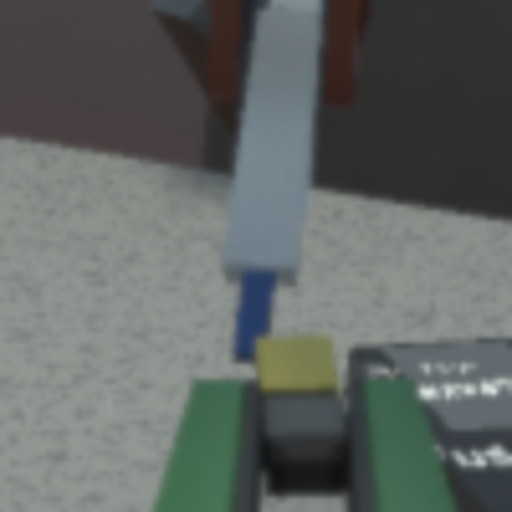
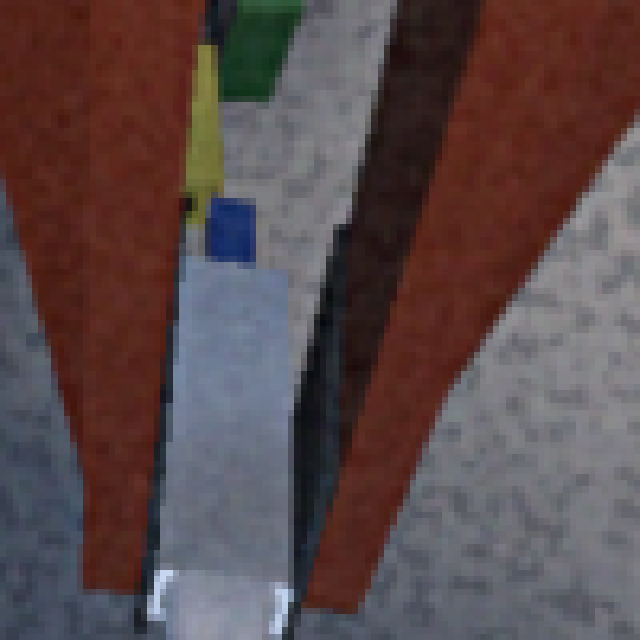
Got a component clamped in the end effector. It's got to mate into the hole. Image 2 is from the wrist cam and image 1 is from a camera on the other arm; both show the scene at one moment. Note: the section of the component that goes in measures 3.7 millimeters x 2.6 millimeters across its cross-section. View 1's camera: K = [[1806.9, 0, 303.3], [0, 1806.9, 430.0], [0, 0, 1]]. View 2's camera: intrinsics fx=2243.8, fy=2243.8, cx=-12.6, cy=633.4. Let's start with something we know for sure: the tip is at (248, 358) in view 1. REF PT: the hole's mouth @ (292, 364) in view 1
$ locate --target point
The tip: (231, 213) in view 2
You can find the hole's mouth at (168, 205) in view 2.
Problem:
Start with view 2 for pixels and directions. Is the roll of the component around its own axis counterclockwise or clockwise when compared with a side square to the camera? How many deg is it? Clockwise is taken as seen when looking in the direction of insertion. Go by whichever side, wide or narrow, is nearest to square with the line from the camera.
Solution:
Can't tell exactly from this view: somewhere between 27° clockwise and 34° counterclockwise. I'd look again from closer, or from another side.
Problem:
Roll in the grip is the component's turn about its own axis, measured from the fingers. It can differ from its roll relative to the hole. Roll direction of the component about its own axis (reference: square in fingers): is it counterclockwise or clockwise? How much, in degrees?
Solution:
Hard to tell from this view: somewhere between 34° clockwise and 7° counterclockwise. A closer look or another angle would help.
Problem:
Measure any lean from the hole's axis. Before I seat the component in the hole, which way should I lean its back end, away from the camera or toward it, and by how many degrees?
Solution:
Away from the camera, by 31 degrees.
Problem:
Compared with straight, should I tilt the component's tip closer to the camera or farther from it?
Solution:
Closer to the camera.
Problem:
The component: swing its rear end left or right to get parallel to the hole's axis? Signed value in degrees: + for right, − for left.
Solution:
4
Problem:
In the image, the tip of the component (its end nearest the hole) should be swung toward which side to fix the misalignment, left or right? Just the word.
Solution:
left
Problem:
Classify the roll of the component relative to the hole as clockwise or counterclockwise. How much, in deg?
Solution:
Unclear from this view: somewhere between 16° clockwise and 24° counterclockwise. A closer look or another angle would help.
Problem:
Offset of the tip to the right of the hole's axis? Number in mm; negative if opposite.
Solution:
5
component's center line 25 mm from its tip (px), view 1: (271, 182)
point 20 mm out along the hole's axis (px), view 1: (283, 288)
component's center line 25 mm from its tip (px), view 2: (226, 381)
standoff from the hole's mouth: 1 mm
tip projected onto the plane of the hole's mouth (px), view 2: (230, 201)
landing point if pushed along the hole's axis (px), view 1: (249, 363)
